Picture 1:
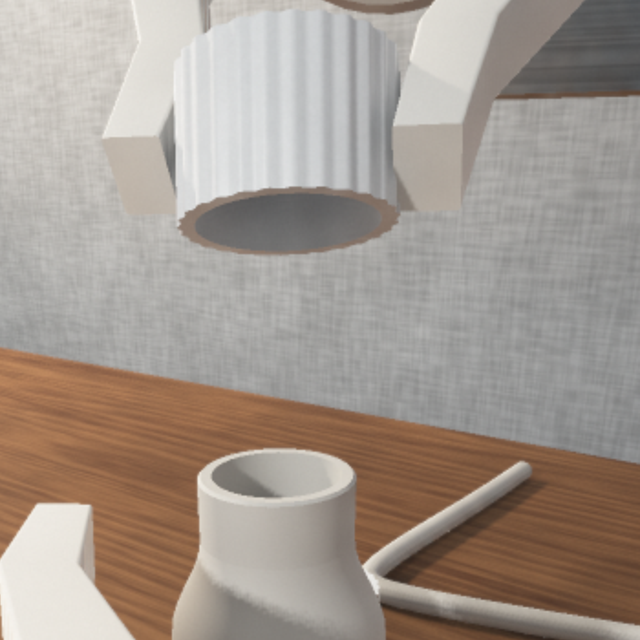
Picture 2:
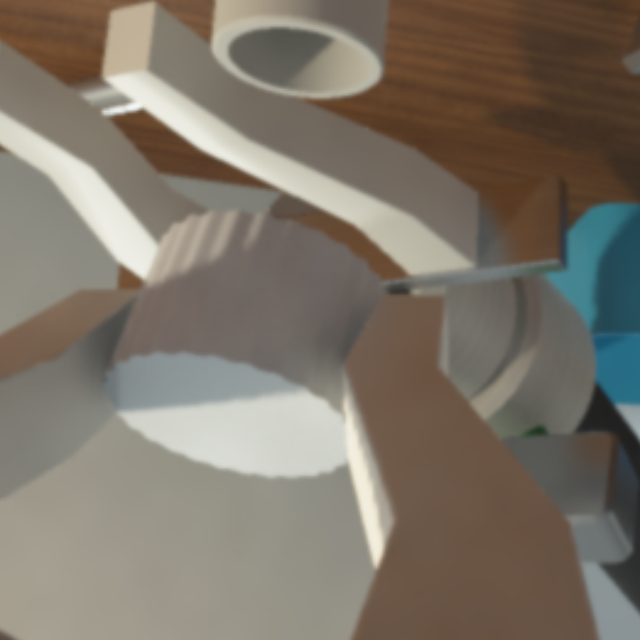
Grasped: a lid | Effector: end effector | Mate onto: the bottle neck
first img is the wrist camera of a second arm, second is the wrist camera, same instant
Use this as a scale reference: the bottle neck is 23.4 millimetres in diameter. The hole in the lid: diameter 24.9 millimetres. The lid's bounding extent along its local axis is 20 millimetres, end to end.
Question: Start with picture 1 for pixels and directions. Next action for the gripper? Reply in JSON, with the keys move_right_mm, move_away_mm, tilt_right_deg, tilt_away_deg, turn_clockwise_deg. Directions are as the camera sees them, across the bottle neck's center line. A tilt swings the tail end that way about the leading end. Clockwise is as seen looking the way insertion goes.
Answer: {"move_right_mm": -1.8, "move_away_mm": -4.6, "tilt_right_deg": 0, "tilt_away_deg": -22, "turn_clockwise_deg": 0}
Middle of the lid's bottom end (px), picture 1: (287, 225)
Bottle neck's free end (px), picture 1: (276, 473)
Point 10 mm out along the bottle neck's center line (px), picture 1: (275, 407)
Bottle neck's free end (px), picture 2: (299, 62)
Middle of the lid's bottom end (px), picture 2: (276, 286)
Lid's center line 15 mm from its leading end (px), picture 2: (243, 385)
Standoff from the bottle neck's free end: 33.6 mm
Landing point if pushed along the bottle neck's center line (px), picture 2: (294, 45)
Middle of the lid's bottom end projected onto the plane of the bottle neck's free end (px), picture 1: (288, 462)
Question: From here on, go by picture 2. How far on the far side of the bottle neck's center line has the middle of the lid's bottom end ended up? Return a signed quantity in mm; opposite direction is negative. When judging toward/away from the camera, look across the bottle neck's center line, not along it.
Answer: -4.8
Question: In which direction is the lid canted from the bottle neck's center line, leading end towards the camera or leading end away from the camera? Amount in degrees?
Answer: Away, 19 degrees
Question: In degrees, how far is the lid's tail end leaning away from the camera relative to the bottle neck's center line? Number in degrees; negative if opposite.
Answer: -19
